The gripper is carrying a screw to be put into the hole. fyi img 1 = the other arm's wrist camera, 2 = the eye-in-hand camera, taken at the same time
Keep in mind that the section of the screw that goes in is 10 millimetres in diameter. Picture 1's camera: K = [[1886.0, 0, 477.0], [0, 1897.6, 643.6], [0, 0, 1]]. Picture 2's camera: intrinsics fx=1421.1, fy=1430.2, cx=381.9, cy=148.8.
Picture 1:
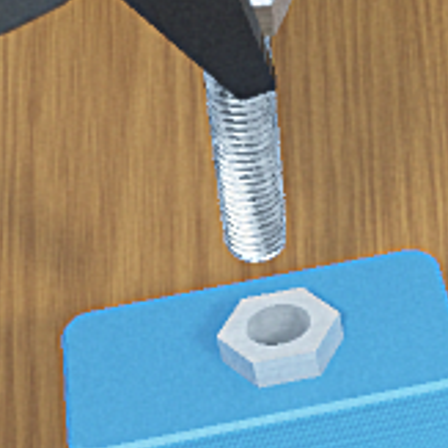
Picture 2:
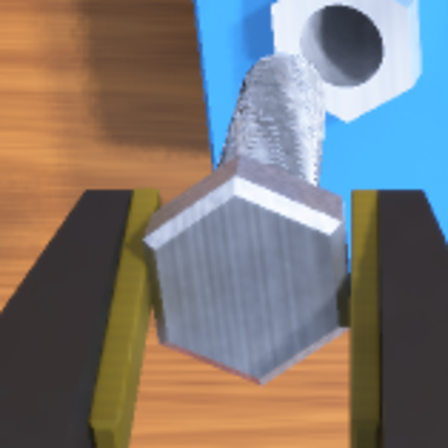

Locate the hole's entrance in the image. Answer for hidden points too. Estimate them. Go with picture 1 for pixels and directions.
[278, 324]
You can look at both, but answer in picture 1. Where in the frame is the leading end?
[255, 239]
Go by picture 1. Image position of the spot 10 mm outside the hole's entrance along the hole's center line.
[266, 273]
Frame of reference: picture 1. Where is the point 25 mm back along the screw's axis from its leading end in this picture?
[243, 123]
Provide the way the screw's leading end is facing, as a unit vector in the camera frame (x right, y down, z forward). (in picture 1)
[-0.03, 0.48, 0.88]
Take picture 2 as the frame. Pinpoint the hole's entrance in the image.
[341, 46]
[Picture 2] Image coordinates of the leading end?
[283, 93]
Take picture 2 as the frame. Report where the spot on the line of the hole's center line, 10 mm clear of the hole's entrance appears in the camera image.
[318, 75]
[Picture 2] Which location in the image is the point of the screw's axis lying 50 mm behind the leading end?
[252, 266]
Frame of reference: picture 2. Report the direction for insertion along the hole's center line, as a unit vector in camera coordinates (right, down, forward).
[0.25, -0.39, 0.88]
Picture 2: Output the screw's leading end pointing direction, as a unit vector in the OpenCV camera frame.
[-0.01, -0.32, 0.95]
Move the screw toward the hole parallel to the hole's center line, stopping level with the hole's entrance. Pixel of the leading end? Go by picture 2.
[320, 50]
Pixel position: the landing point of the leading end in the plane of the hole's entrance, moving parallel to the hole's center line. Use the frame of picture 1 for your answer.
[272, 315]
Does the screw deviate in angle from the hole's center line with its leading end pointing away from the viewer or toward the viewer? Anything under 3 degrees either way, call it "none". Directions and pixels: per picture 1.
away
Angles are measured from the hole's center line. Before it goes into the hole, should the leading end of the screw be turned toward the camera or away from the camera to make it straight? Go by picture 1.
toward
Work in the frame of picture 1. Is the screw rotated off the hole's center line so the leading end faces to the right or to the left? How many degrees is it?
left, 4.4 degrees
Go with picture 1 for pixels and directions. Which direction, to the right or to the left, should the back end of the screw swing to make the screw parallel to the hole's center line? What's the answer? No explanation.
left
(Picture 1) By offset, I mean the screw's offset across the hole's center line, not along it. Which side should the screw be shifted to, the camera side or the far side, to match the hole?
The camera side, 2.8 mm.
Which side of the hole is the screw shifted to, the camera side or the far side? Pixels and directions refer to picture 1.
The far side, 2.8 mm.
